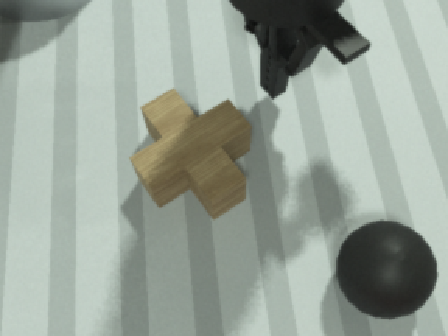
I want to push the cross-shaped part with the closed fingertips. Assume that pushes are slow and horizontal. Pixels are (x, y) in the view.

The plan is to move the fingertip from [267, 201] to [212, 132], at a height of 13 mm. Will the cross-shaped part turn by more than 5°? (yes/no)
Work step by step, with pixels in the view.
In the view, it goes mostly up.
The center of mass is at [193, 153].
The push's line passes right of the center of mass.
Pushing up, right of the center of mass, turns it counterclockwise.
Answer: yes
